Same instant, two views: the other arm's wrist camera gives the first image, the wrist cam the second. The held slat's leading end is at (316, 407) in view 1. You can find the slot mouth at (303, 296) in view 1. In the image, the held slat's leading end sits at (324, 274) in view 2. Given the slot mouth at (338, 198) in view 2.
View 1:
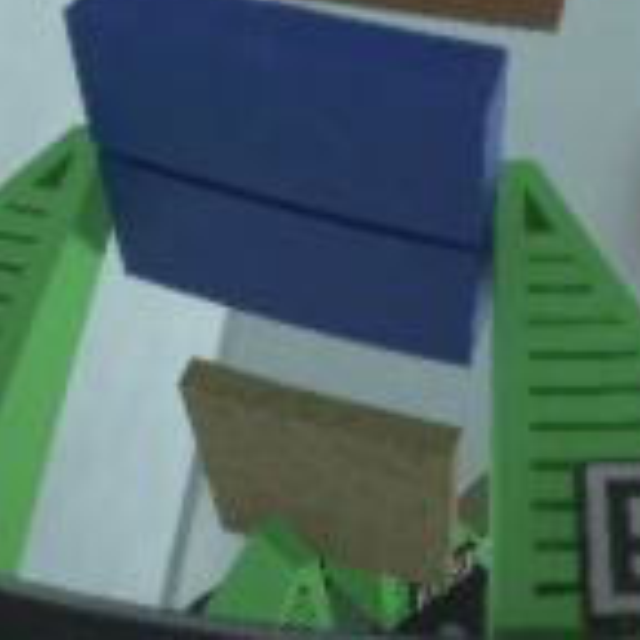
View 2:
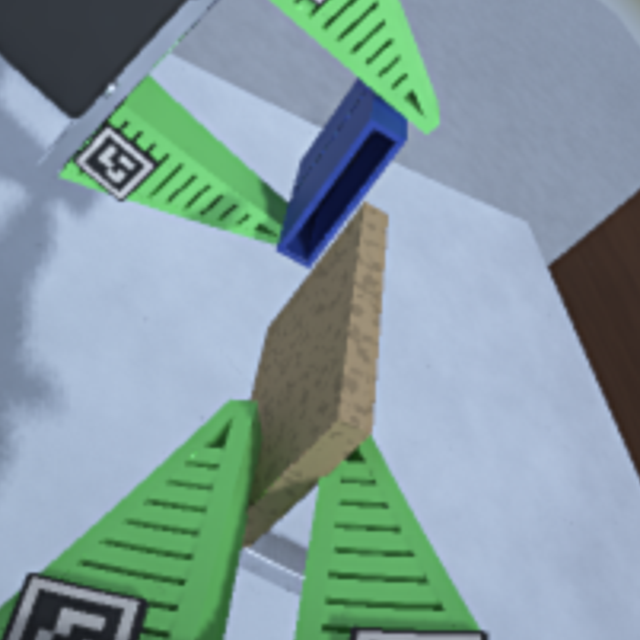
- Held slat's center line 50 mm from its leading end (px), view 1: (334, 537)
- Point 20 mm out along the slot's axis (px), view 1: (312, 375)
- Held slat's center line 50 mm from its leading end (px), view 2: (293, 459)
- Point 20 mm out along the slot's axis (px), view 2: (329, 247)
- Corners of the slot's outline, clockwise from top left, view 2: (373, 128), (396, 142), (306, 261), (285, 249)
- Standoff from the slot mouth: 0.029 m
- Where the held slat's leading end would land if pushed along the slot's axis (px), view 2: (338, 198)
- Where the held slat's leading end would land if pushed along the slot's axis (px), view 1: (303, 296)

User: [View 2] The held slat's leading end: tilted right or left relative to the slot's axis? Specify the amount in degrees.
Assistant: 0 degrees

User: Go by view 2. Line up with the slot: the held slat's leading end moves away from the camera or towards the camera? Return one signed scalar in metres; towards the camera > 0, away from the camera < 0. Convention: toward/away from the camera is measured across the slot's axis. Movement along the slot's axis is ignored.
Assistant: 0.000

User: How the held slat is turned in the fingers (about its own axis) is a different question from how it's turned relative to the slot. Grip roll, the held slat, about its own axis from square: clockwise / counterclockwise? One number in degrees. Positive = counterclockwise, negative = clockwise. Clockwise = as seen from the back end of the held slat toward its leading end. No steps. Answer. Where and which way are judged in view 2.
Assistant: -31

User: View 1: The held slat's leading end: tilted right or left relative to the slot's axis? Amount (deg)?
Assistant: 0 degrees
